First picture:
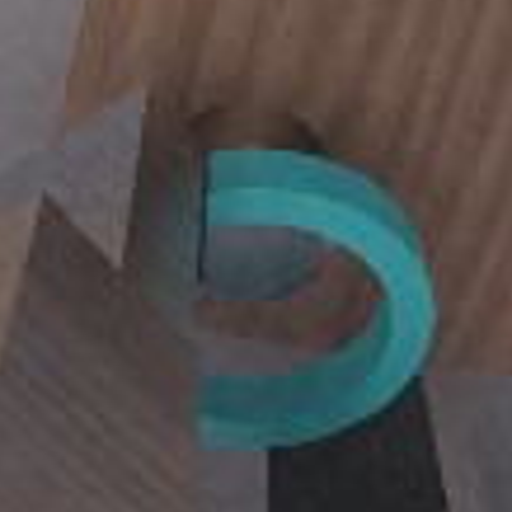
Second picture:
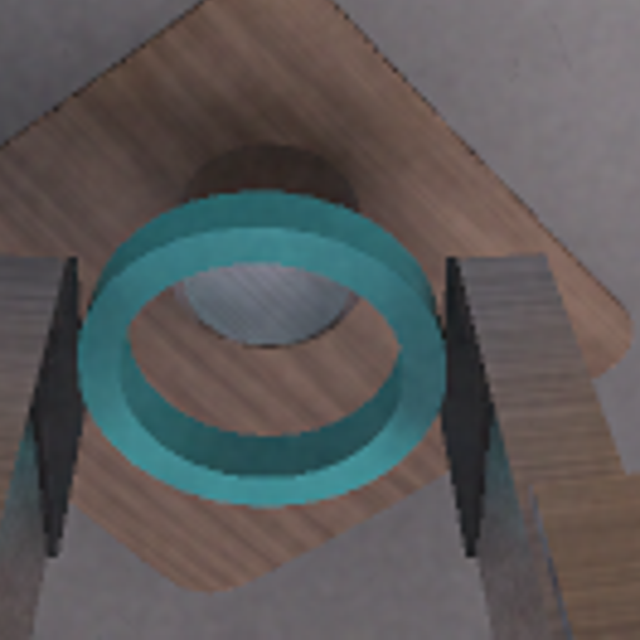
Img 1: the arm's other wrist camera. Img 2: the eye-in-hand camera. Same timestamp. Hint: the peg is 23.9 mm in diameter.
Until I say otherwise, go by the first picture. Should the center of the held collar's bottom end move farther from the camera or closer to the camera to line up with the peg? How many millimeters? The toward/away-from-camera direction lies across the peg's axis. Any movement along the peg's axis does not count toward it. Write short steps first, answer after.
The first picture: leading end at (252, 285), peg at (243, 239)
The second picture: leading end at (264, 336), peg at (267, 281)
Let g be the gap along the axis, d the offset away from the first picture's camera, and s the offset to the right in the first picture
s ≈ 0.9 mm
In the first picture it looks 5.6 mm out along the axis: 0.56 g + 0.83 d = 5.6
In the second picture it looks 6.5 mm out along the axis: 0.55 g - 0.48 d + 0.68 s = 6.5
Solving: g = 10.4 mm, d = -0.3 mm
Final answer: Farther, 0.3 mm
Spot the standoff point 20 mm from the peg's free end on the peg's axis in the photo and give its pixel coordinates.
(244, 334)
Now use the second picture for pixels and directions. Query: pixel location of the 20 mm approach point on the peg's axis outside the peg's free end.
(266, 378)
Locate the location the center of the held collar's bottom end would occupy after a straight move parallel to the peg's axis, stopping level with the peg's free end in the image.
(264, 287)
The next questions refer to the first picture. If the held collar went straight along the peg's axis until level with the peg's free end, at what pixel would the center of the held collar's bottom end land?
(251, 237)
